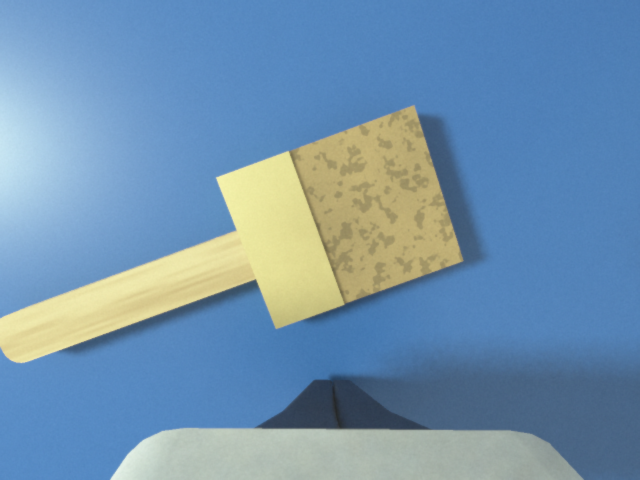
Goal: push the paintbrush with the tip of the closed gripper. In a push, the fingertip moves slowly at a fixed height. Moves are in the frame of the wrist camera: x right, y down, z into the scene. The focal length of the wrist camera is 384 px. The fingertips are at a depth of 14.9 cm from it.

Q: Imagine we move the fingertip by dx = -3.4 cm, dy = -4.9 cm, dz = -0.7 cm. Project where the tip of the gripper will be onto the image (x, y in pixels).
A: (240, 275)

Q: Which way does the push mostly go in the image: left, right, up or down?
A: up

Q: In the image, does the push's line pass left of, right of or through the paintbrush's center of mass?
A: Left of it

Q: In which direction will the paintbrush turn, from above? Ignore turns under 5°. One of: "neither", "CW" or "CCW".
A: CW
